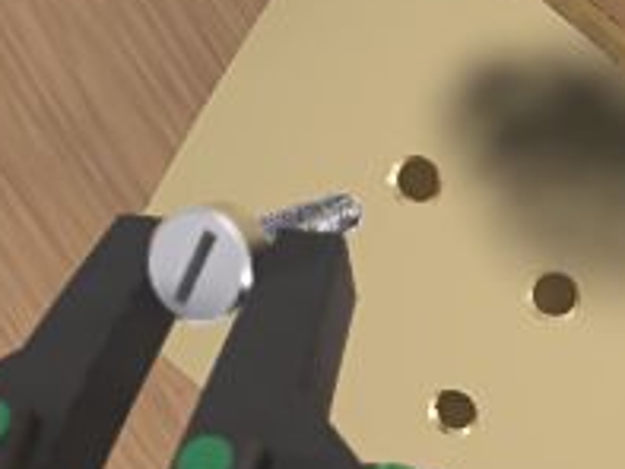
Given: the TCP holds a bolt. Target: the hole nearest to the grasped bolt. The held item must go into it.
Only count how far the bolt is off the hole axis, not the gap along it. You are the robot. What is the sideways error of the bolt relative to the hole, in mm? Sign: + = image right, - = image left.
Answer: +1.1 mm
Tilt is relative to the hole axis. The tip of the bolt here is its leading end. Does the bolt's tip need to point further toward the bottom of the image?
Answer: No
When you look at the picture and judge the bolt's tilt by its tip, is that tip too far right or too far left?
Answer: The tip is too far left.
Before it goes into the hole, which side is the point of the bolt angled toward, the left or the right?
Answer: It's angled toward the left.
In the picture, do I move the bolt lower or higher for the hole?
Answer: Move it lower in the picture.
